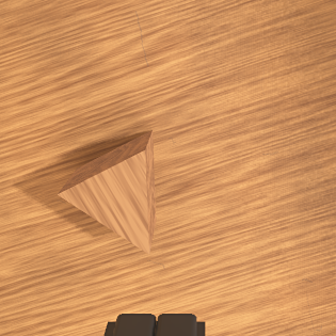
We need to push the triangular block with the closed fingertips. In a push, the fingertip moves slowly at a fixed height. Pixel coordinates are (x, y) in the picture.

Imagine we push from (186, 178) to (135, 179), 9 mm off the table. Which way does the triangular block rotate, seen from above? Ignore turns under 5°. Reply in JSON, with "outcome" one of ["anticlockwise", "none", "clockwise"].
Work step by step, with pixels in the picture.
In the picture, it goes mostly left.
The center of mass is at (123, 186). Projected to the push's height, it's at (126, 179).
The push's line passes through the center of mass.
Pushing left, through the center of mass, slides it with almost no turn.
Answer: {"outcome": "none"}
